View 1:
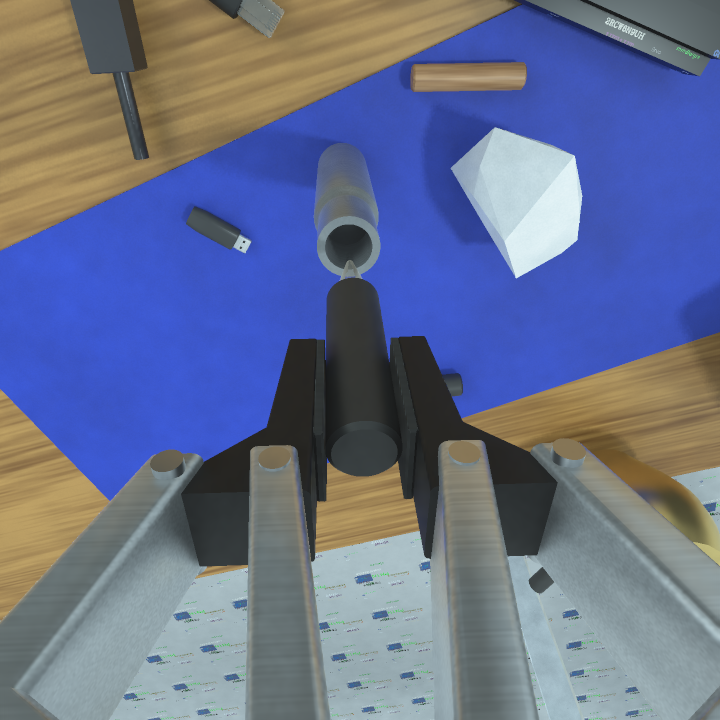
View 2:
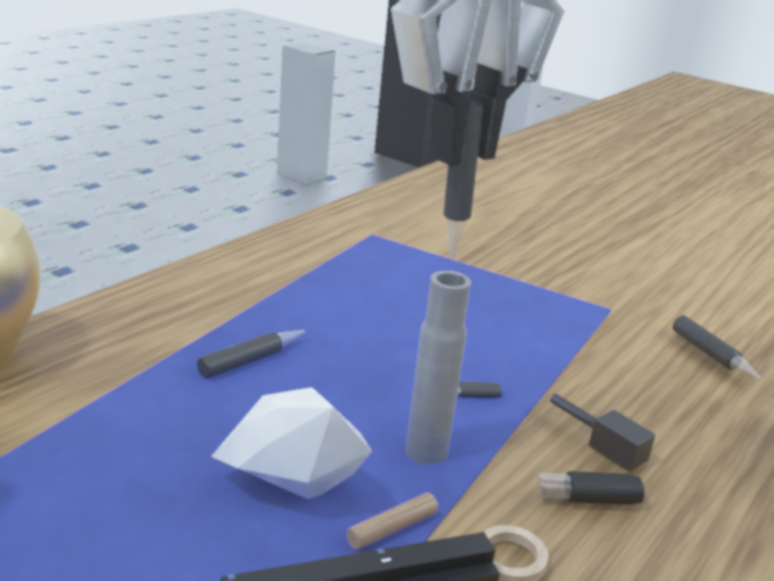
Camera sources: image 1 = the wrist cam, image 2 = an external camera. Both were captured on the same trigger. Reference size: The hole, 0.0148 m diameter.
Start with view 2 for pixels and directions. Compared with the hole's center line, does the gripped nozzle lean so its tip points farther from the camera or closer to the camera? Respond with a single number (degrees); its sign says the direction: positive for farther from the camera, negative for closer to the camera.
-2
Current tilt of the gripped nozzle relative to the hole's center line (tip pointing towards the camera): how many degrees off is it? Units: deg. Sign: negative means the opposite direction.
+2
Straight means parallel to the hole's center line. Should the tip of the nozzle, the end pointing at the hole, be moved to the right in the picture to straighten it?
No
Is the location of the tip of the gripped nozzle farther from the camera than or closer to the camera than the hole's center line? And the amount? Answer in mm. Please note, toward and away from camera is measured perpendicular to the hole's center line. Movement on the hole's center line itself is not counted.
farther, 1 mm
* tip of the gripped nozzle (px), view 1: (349, 263)
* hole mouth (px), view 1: (348, 247)
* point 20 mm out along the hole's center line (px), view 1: (350, 273)
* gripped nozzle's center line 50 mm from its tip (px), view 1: (357, 363)
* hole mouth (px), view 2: (450, 279)
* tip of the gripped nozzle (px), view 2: (452, 259)
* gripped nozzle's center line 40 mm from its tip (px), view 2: (460, 180)
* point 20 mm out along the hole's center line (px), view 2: (456, 242)
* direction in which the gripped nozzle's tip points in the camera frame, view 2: [-0.07, 0.91, 0.41]
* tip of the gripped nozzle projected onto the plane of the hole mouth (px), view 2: (449, 279)
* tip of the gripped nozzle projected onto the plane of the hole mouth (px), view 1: (348, 249)
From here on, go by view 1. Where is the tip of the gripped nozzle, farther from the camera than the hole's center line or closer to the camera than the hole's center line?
farther
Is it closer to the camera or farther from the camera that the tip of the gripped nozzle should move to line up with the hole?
closer
